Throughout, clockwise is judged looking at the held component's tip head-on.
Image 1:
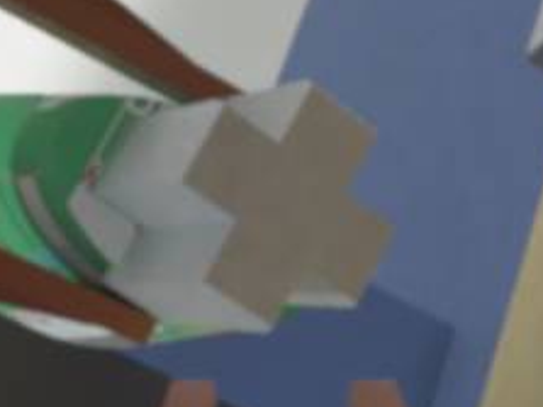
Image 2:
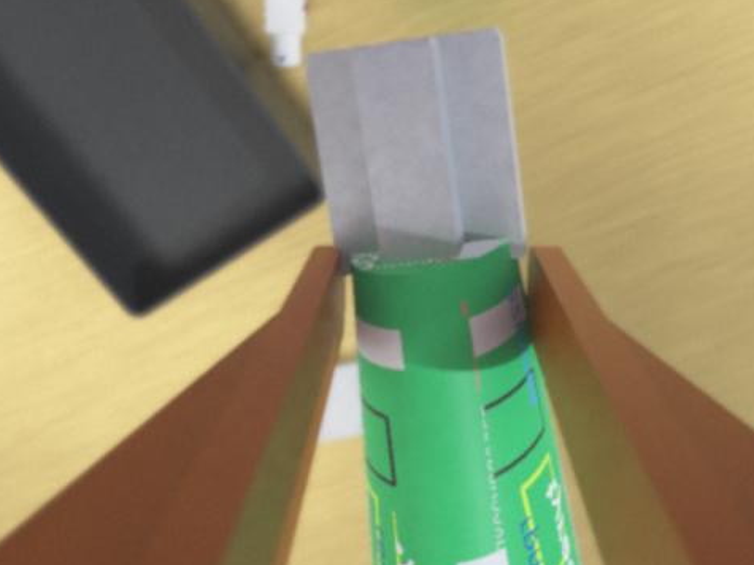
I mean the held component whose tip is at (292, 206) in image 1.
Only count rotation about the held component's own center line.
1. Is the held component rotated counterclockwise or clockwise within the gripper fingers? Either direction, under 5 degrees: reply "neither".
clockwise

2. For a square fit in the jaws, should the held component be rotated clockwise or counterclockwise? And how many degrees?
counterclockwise, 7.4 degrees
